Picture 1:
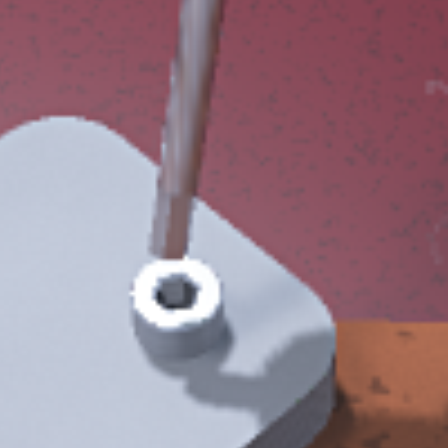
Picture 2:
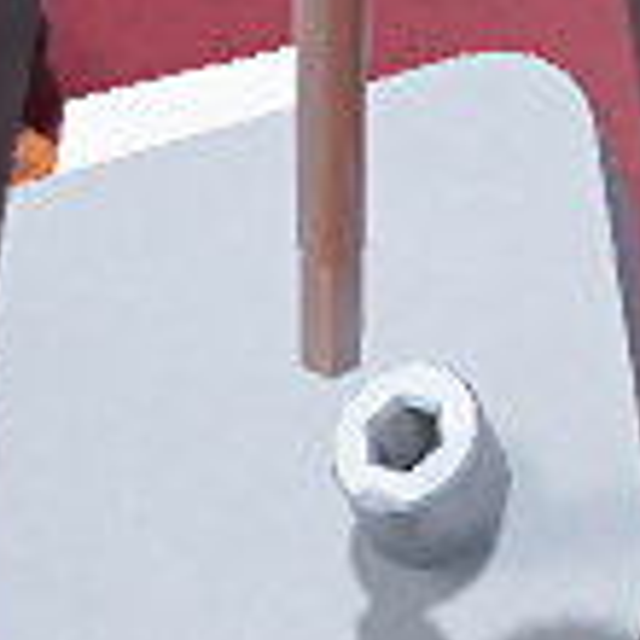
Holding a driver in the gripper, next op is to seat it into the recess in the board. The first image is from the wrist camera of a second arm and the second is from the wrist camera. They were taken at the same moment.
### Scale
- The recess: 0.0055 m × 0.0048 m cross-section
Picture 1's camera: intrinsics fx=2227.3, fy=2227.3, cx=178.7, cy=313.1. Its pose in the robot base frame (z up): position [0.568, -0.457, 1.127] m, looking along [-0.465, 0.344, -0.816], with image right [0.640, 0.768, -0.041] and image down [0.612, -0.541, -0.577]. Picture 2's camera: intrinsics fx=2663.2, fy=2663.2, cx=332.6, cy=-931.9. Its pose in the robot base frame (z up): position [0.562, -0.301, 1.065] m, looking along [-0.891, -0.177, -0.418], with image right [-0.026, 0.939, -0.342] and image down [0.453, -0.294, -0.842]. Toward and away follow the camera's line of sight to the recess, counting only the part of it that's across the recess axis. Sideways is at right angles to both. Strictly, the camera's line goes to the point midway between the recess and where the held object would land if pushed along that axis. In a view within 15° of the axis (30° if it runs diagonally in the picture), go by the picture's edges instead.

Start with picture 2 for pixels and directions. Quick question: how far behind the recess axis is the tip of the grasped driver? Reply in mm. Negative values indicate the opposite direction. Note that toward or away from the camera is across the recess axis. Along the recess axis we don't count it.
-0.3
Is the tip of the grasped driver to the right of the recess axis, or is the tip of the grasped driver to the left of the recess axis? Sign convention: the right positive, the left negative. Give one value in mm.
-2.0
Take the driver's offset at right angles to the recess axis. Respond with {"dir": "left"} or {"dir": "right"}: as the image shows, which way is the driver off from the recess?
{"dir": "left"}
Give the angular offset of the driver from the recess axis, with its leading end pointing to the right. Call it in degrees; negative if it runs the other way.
-22
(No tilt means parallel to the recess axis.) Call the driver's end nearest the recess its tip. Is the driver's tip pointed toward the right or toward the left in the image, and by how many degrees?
Toward the left, 22°
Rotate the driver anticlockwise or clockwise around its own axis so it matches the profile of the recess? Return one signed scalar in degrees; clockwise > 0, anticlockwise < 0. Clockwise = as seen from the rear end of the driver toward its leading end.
0
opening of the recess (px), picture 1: [176, 291]
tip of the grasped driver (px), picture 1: [168, 253]
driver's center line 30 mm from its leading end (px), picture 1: [199, 34]
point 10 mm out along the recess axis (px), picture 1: [172, 244]
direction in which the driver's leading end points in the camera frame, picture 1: [-0.12, 0.81, 0.57]
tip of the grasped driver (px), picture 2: [331, 356]
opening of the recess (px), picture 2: [404, 432]
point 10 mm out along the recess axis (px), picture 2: [357, 343]
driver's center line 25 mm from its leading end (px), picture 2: [331, 59]
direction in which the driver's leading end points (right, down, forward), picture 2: [0.00, 0.95, 0.31]
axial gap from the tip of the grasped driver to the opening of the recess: 10.7 mm
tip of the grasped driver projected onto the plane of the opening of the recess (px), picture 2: [382, 451]
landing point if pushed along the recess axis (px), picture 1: [171, 304]
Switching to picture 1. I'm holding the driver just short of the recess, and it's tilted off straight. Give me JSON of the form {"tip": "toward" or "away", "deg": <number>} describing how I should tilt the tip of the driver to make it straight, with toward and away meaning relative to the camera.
{"tip": "away", "deg": 19}
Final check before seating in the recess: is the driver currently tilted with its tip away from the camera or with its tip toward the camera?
It is tilted with its tip 19° toward the camera.
